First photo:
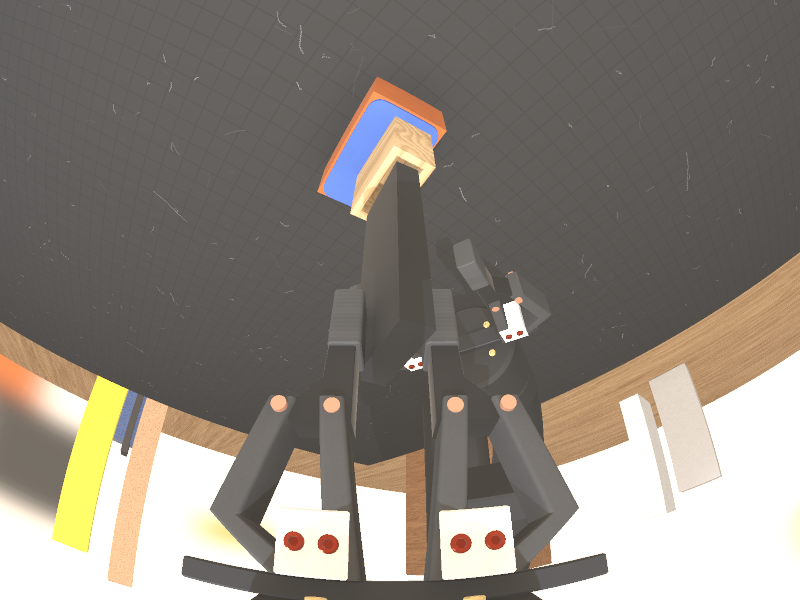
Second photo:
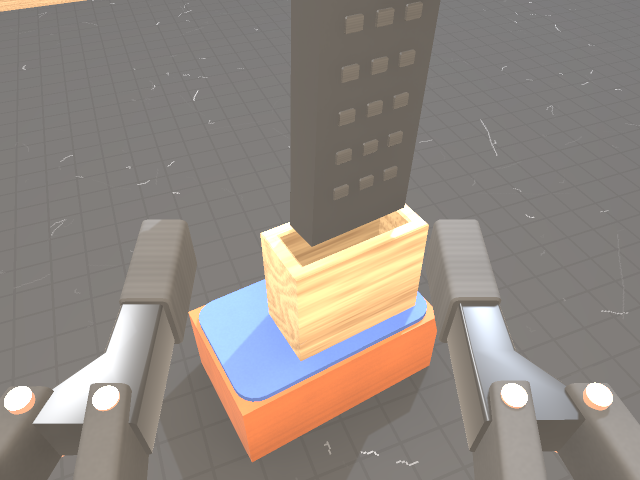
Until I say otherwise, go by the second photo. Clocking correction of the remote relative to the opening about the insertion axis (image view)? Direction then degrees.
CW 4 deg
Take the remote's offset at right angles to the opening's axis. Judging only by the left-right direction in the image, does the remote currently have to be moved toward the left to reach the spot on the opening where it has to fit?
Yes
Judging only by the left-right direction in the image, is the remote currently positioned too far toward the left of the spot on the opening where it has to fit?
No
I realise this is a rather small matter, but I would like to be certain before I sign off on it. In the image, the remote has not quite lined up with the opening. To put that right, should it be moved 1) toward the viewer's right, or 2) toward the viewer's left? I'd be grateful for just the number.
2
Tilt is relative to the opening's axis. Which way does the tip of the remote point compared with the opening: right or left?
Left
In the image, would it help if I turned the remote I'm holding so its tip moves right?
Yes
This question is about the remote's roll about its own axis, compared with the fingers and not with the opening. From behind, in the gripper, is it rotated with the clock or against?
with
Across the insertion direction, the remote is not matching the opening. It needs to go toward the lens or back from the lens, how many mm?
Toward the lens, 1 mm.
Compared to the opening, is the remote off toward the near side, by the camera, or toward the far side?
Toward the far side, 1 mm.
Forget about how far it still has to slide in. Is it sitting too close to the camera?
No
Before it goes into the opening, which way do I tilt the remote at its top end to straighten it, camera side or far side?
Camera side
